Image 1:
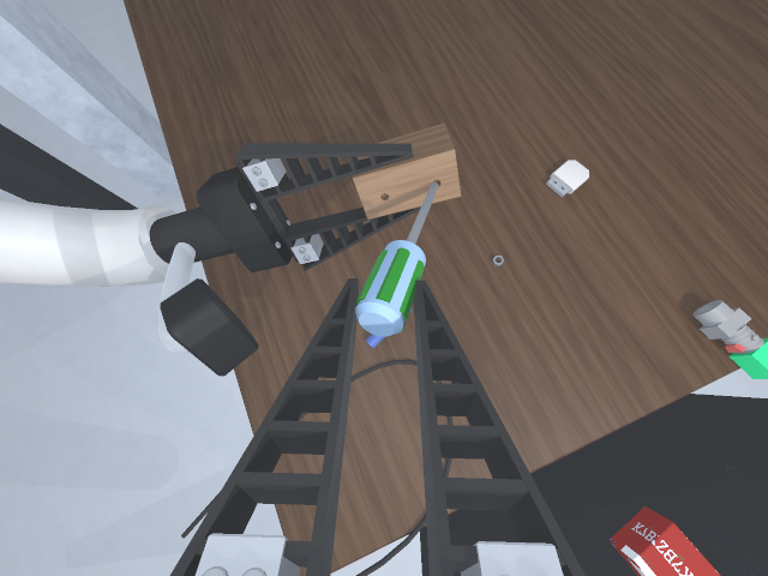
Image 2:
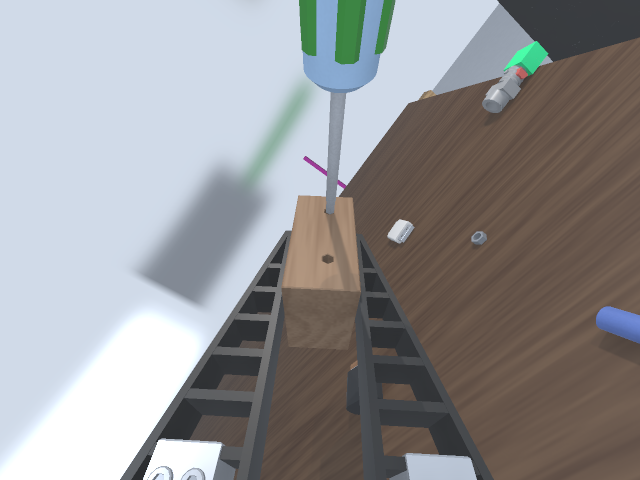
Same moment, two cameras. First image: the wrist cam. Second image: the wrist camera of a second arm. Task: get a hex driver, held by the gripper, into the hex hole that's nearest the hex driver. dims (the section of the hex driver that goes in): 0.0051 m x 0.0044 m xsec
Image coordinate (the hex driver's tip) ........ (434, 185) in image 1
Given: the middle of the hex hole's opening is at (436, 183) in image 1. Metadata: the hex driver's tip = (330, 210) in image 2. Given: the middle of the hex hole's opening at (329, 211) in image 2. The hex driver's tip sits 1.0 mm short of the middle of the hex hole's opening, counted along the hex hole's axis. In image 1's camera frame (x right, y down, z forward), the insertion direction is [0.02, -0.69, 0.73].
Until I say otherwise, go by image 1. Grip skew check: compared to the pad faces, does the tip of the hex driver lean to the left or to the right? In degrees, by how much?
17 deg right
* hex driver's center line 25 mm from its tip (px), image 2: (332, 179)
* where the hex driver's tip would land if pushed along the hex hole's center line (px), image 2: (329, 212)
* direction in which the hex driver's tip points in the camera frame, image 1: [0.31, -0.71, 0.63]

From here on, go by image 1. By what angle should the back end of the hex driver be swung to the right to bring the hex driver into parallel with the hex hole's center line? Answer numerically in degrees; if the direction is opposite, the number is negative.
18

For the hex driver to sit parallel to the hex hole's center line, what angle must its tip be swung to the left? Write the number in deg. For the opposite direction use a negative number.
18
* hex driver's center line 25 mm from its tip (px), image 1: (426, 206)
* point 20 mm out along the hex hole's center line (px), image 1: (439, 198)
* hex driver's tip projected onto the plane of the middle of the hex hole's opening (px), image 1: (434, 184)
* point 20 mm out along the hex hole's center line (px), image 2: (331, 178)

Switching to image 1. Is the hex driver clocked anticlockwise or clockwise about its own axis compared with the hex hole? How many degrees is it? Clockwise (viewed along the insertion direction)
Hard to tell from this view: probably between 11 deg clockwise and 25 deg anticlockwise. A closer look or another angle would help.
